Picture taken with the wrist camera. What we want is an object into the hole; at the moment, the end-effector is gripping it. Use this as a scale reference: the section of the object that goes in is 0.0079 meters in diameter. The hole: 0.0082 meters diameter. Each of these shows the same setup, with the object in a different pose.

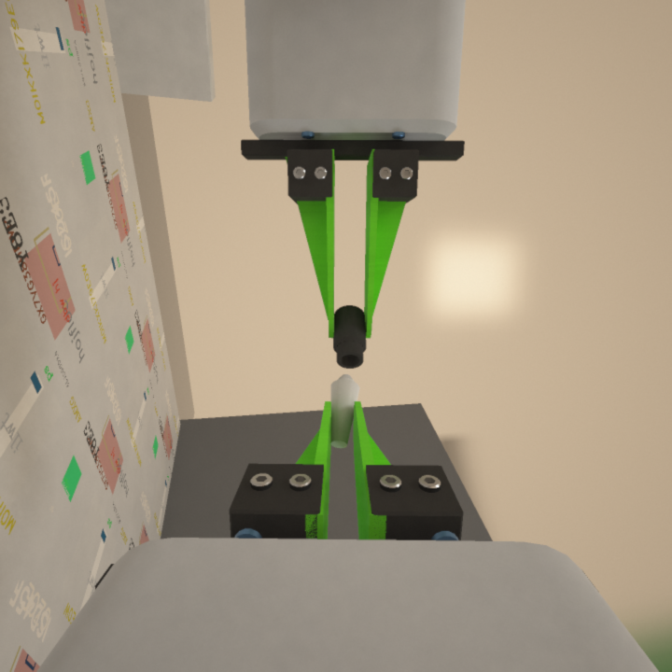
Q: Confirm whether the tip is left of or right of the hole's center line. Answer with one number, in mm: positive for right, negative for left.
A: -2
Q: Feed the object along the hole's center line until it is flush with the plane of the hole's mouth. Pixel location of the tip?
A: (346, 361)

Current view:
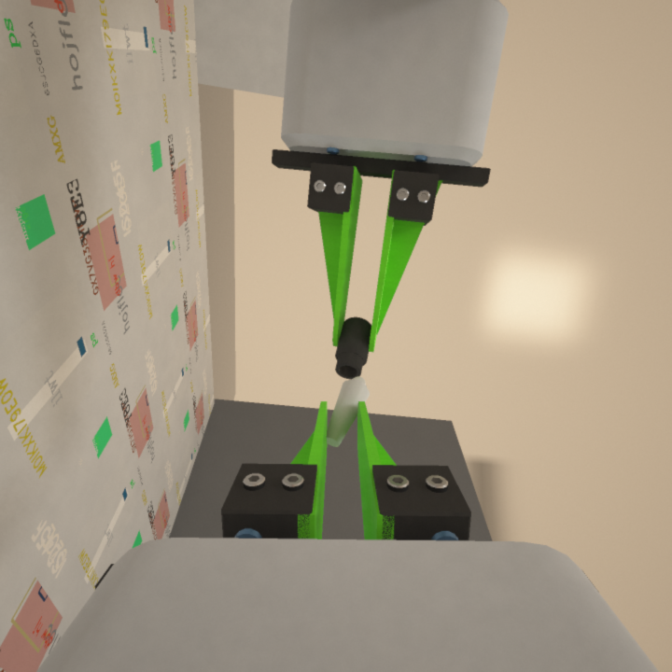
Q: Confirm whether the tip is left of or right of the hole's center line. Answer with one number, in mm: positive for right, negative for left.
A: 6
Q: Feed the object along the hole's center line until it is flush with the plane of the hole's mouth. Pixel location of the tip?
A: (362, 366)

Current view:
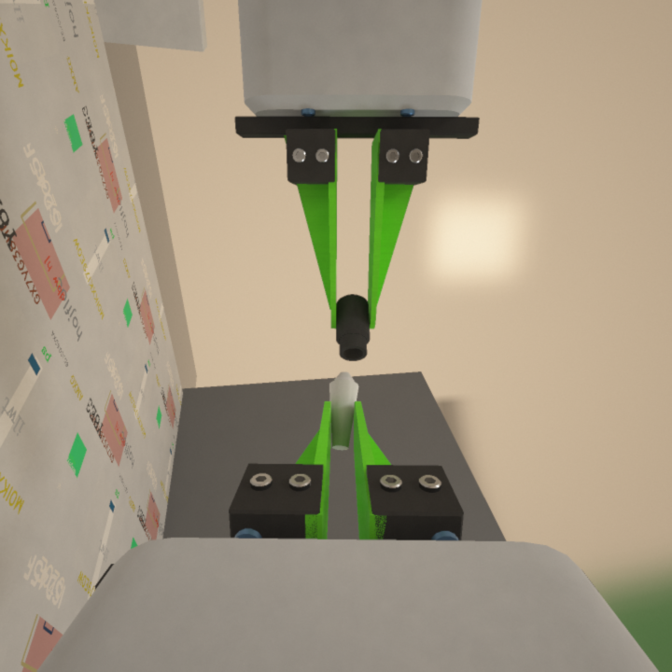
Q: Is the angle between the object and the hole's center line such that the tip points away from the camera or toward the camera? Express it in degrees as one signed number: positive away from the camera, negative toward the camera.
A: -5
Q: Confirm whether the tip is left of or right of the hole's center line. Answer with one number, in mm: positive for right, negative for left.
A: -4
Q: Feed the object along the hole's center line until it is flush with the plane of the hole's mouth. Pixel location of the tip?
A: (344, 357)

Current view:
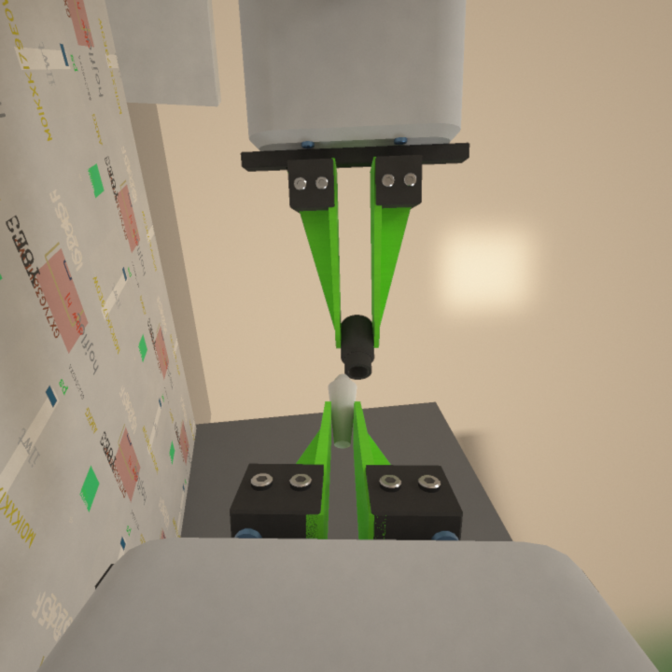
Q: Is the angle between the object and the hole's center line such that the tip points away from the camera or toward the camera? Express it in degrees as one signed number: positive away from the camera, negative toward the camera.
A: 0
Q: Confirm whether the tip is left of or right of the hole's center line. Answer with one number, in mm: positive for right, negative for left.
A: -7
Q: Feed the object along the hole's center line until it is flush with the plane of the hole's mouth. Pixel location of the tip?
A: (342, 371)

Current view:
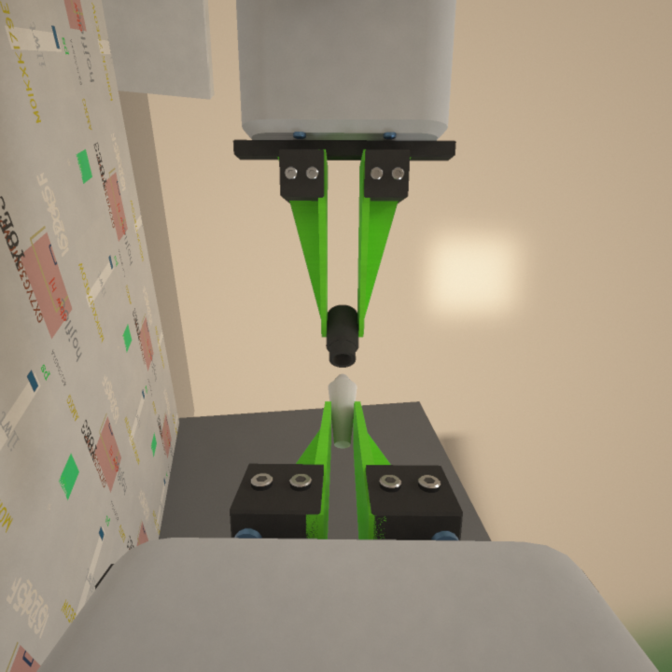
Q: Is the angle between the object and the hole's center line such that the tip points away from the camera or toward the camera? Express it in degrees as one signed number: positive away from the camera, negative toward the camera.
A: 0
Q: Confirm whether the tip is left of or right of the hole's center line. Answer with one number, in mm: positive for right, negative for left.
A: 0
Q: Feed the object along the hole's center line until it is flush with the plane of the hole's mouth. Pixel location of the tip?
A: (342, 359)

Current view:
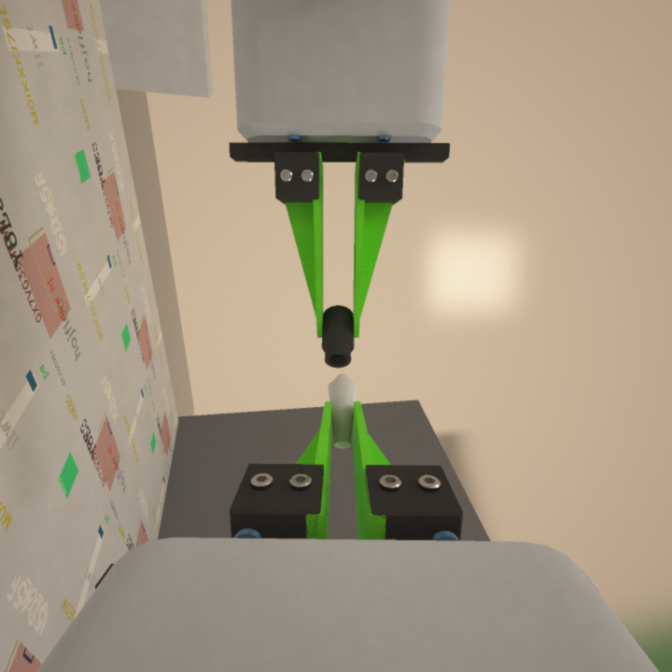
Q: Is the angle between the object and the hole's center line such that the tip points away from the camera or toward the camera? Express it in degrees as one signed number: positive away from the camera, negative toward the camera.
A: 0
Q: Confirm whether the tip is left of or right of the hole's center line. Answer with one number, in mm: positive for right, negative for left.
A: 2
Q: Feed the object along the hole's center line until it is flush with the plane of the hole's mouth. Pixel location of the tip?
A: (342, 357)
